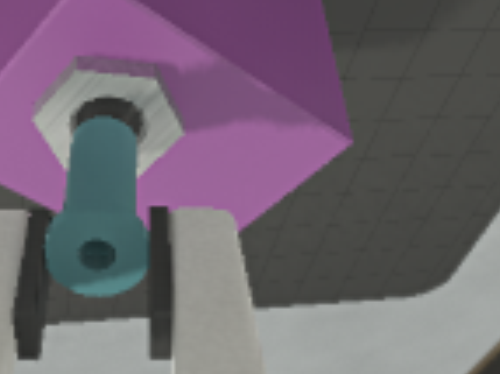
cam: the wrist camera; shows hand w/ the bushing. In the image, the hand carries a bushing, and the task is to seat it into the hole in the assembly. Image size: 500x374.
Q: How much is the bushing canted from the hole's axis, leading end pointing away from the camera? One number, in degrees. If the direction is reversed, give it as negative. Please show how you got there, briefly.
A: If it were straight, the bushing would be seen about 43° from end-on
It's seen about 31° from end-on
Its tail end leans 43 - 31 = 12° nearer to the camera, so its leading end points further from the camera
Final answer: 12
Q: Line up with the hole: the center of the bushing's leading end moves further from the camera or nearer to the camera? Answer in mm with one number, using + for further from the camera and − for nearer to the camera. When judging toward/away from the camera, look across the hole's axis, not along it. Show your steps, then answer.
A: Leading end at [104, 146], hole at [108, 126]
Gap along the axis ≈ 2.0 mm
Pushed straight in, it lands at [104, 134]
Its miss has a component of 8.3 px further from the camera
Scale that way ≈ 6.23 px/mm
Offset = 8.3 / 6.23 = 1.3 mm
Final answer: -1.3
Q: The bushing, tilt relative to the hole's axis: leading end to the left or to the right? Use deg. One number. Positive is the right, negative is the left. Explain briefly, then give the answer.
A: Leading end at [104, 146]
20 mm back along its center line: [97, 247]
If it were straight, that would be at [98, 276]
The difference has a component of 1.9 px to the left
At about 9.7 px/mm, that's 1.9 / 9.7 = 0.2 mm
Its tail end leans asin(0.2 / 20) = 1° that way, so its leading end points to the right
Final answer: 1
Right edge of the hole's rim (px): [142, 128]
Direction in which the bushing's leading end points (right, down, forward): [0.02, -0.58, 0.81]
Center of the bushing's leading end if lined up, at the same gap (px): [108, 138]
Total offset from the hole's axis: 1.4 mm
